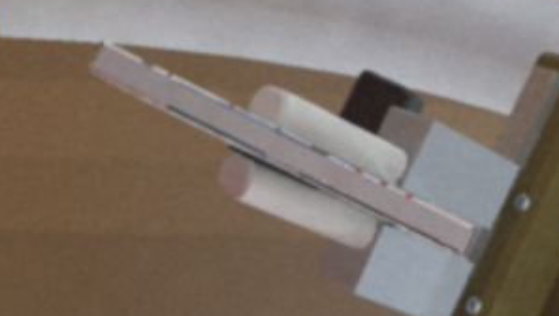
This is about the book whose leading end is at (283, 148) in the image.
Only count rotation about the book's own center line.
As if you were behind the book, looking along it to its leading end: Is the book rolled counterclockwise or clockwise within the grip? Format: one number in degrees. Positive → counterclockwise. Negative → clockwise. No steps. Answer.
1
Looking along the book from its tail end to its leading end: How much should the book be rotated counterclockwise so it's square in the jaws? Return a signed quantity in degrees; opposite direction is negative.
-1
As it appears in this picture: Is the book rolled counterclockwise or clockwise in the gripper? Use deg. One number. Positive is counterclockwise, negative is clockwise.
-1
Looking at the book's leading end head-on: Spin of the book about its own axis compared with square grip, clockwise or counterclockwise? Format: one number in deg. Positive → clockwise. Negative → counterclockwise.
1
